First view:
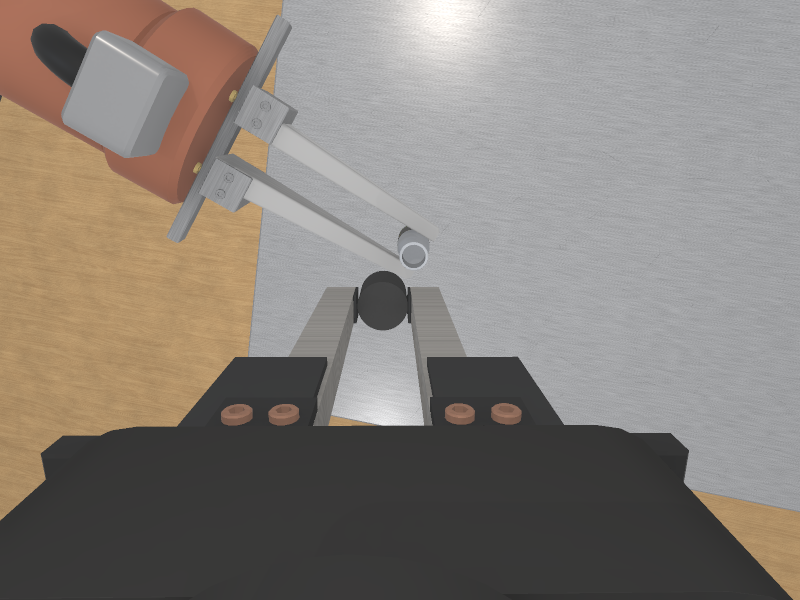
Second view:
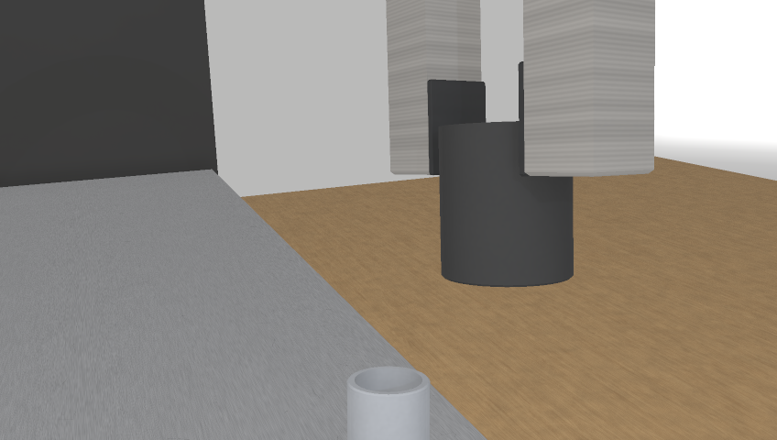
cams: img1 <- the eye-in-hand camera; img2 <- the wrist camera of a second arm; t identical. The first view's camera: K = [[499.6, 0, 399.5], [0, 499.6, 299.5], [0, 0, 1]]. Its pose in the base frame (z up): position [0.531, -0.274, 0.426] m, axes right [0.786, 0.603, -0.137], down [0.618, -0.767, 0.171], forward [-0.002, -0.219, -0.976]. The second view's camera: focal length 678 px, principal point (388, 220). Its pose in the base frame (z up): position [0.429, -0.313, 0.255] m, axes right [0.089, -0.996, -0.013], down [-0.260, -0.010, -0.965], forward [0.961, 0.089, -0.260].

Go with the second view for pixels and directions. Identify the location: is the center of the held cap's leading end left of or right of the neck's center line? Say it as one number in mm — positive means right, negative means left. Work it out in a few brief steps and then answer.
Leading end at (506, 275), neck at (388, 379)
Gap along the axis ≈ 17.3 mm
Pushed straight on, it lands at (503, 389)
Its miss has a component of 115.5 px right
Scale that way ≈ 6.6 px/mm
Offset = 115.5 / 6.6 = 17.5 mm
Answer: 17.5
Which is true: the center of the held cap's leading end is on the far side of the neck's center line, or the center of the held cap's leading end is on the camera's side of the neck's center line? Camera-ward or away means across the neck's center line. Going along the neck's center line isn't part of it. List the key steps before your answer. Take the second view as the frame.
Leading end at (506, 275), neck at (388, 379)
Gap along the axis ≈ 17.3 mm
Pushed straight on, it lands at (503, 389)
Its miss has a component of 6.4 px towards the camera
Scale that way ≈ 2.34 px/mm
Offset = 6.4 / 2.34 = 2.7 mm
Answer: Camera's side
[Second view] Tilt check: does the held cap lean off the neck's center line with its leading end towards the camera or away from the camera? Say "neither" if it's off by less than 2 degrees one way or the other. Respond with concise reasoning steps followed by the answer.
If it were straight, the held cap would be seen about 79° from end-on
It's seen about 80° from end-on
Its back end leans 80 - 79 = 1° away from the camera, so its leading end points towards the camera
Answer: neither
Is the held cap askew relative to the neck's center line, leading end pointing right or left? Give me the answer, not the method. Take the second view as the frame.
Right
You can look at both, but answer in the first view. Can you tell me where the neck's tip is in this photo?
(413, 256)
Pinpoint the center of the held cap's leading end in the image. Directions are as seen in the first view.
(383, 292)
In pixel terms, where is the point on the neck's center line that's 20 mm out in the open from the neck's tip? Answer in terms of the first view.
(414, 265)
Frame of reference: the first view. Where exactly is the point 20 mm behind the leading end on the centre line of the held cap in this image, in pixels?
(382, 305)
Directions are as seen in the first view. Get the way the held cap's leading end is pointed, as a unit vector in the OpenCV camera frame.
[-0.02, -0.25, 0.97]
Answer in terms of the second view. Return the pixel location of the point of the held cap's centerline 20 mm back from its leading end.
(504, 137)
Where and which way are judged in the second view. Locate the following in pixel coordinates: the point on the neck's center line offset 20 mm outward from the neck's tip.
(388, 252)
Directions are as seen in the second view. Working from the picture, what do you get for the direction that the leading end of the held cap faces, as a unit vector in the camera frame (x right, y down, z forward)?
[0.03, 1.00, 0.09]
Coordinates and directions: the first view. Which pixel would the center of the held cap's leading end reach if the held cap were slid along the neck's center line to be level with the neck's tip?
(385, 283)
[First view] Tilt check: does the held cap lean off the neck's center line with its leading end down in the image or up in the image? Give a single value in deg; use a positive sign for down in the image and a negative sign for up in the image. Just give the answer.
1
